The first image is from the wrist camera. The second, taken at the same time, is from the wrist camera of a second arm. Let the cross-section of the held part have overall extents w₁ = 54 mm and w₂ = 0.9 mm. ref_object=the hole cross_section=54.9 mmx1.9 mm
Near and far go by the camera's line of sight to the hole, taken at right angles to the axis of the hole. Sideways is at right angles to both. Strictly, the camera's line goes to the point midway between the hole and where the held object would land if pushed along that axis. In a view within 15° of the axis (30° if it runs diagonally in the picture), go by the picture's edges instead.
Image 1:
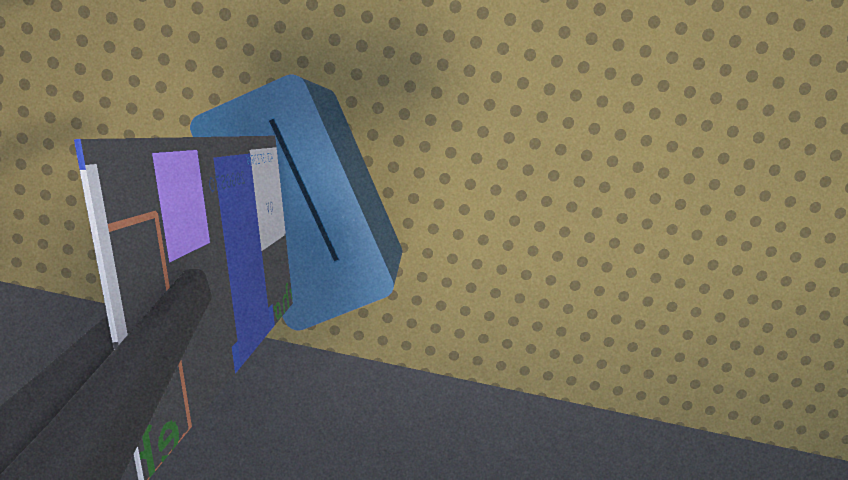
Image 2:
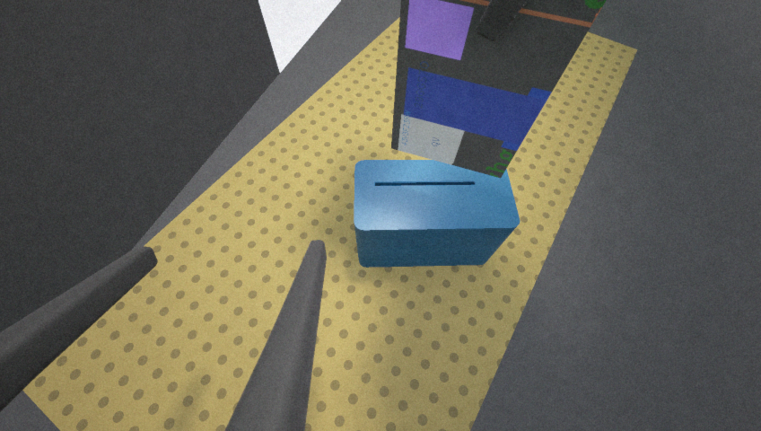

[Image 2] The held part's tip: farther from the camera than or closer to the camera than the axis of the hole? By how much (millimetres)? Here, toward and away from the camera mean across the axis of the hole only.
1.9 mm closer

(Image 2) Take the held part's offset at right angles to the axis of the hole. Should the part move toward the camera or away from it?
away

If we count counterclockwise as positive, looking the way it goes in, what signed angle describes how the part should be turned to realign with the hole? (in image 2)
20°

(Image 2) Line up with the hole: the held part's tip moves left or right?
left

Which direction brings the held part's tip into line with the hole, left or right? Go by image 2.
left
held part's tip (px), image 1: [283, 222]
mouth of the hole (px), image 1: [304, 192]
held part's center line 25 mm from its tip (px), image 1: [255, 238]
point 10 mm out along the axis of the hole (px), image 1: [296, 195]
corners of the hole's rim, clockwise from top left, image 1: [268, 122], [273, 119], [337, 258], [333, 260]
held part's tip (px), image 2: [444, 162]
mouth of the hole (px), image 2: [425, 183]
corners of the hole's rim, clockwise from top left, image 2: [375, 182], [473, 181], [474, 184], [376, 185]
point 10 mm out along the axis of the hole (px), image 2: [427, 172]
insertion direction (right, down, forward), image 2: [-0.03, 0.46, 0.89]
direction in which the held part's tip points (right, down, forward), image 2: [-0.03, 0.46, 0.89]
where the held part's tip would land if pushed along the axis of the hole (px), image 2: [436, 189]
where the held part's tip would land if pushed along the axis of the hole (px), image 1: [301, 211]
